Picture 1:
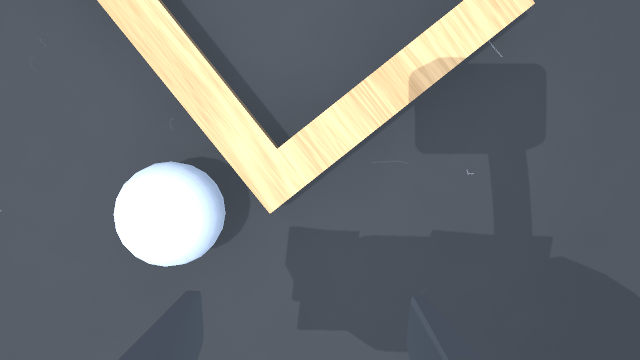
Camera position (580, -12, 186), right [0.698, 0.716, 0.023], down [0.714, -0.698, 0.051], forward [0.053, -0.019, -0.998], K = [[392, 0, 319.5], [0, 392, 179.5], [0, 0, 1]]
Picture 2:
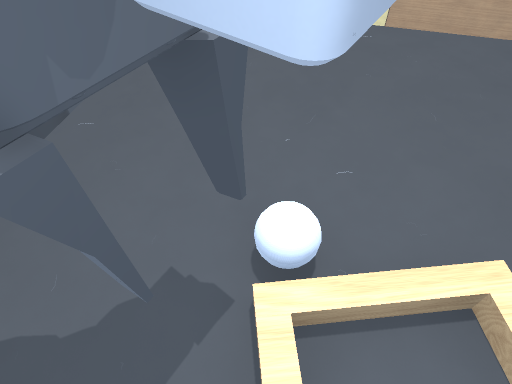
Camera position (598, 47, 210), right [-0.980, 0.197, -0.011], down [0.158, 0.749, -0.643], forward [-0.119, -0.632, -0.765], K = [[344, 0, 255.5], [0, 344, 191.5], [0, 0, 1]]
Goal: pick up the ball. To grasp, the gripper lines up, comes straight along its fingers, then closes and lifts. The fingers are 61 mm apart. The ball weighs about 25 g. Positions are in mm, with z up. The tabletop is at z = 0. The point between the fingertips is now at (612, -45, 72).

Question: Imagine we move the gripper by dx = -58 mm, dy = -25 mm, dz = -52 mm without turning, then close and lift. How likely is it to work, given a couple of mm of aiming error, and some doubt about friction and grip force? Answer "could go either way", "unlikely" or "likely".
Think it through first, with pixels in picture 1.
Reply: Open fingertips: (94, 210) and (240, 214)
Their height above the table: 20 mm
Way in: clear.
The fingers overlap it by 23 mm from their tips.
Width at the pads: 43 mm
Once gripped, the pads press on it head-on.
Weight: about 25 g
Center of mass: (172, 213)
The pads can hold that.
Answer: likely
